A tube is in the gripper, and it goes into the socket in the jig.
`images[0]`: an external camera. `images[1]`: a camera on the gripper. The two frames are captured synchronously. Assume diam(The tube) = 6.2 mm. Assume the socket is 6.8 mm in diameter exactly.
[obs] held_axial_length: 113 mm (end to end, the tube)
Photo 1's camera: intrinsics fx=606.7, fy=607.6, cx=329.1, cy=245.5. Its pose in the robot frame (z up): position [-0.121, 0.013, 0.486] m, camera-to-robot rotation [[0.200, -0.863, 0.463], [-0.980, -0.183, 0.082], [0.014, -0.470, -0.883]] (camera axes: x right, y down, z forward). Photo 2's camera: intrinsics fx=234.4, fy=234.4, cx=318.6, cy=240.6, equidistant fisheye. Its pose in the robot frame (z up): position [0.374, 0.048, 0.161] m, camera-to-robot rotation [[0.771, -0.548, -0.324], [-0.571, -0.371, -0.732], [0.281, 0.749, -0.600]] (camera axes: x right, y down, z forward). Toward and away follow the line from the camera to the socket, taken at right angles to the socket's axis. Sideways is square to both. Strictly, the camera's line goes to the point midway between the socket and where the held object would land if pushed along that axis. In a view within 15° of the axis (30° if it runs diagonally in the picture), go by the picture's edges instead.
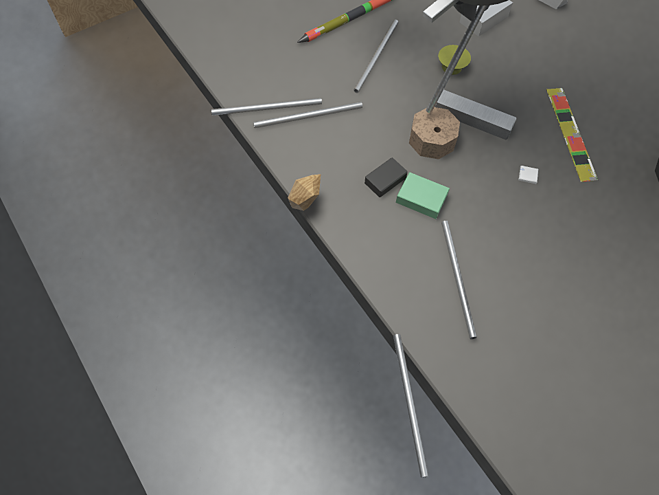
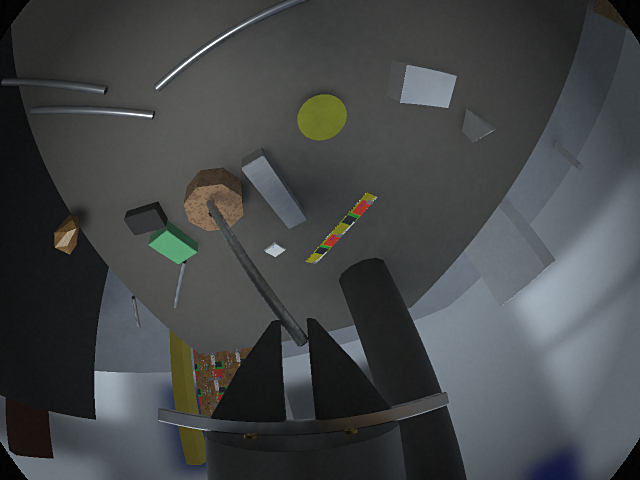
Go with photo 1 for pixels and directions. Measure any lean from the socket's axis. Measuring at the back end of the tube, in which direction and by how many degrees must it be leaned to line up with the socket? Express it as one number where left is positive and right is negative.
+12°
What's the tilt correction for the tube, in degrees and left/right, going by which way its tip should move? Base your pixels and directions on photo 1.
12° right
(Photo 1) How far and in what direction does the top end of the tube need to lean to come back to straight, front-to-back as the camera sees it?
18° toward the camera
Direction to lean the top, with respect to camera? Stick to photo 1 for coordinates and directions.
Toward the camera.
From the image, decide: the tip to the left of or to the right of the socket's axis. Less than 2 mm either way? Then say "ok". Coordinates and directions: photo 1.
Left
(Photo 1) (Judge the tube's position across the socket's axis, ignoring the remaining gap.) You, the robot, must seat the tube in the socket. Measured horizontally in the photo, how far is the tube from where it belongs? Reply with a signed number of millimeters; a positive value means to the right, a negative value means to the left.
-12.5 mm
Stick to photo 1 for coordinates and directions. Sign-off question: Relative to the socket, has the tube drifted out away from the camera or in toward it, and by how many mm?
Out away from the camera, 12.5 mm
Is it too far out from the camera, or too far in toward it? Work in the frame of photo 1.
Too far out from the camera, 12.5 mm.
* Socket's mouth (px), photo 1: (437, 129)
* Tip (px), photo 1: (428, 111)
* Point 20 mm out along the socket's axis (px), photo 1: (441, 115)
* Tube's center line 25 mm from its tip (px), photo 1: (439, 89)
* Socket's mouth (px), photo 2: (212, 214)
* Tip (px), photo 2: (209, 203)
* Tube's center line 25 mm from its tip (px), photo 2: (222, 224)
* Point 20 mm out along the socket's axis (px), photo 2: (212, 233)
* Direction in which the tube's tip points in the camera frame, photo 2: [-0.61, -0.63, 0.48]
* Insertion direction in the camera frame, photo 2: [-0.28, -0.75, 0.60]
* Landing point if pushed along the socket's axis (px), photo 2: (210, 196)
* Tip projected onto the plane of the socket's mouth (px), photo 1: (427, 116)
